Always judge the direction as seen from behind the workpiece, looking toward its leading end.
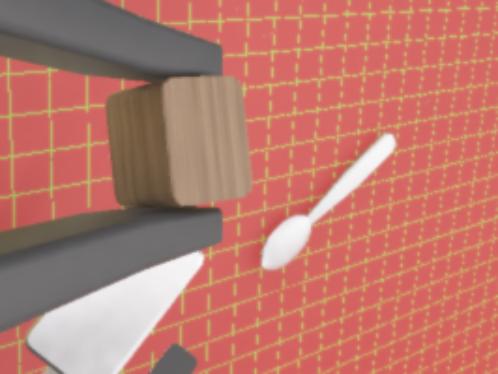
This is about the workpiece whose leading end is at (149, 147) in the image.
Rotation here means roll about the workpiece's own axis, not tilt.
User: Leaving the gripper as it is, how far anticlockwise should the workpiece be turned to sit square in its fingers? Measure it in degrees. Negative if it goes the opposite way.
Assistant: -4
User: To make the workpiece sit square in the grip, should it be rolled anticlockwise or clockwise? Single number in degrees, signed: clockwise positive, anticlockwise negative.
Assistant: 4
